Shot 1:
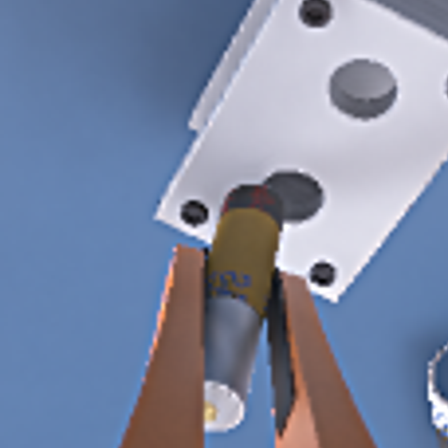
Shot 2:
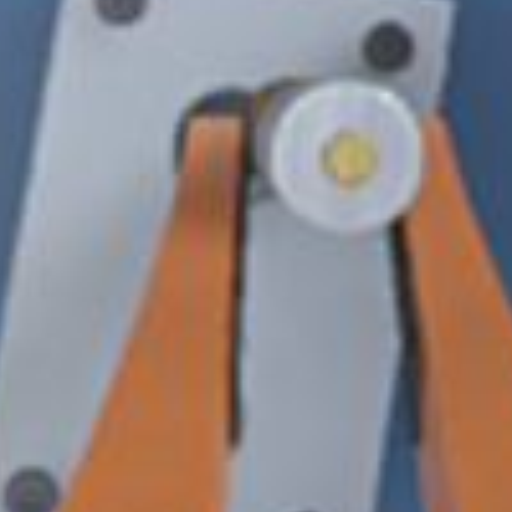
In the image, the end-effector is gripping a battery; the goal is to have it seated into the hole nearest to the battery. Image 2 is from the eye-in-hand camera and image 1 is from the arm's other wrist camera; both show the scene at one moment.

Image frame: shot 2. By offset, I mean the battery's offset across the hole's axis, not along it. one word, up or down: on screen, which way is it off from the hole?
up
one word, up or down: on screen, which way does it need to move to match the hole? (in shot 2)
down
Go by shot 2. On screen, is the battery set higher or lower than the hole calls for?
higher
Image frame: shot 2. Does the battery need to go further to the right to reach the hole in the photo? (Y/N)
N
